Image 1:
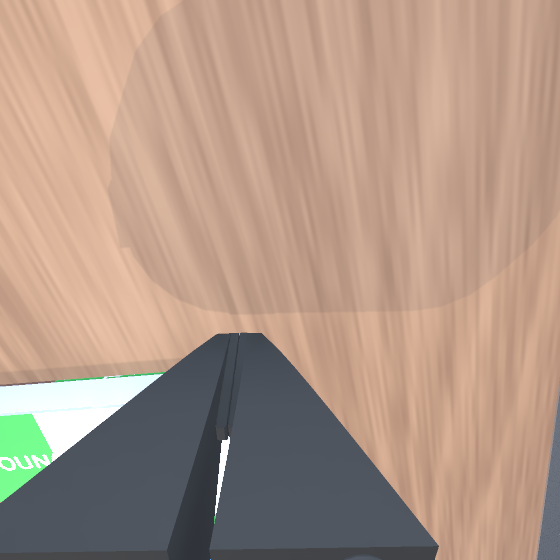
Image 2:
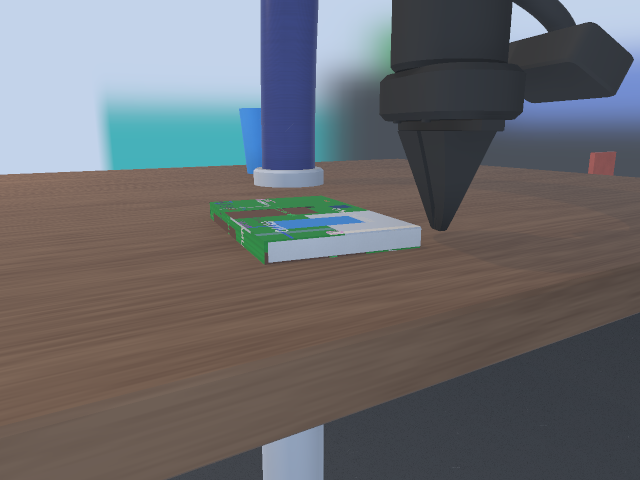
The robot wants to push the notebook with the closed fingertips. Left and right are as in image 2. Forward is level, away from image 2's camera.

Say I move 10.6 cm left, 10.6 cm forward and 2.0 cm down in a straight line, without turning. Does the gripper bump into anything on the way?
Yes
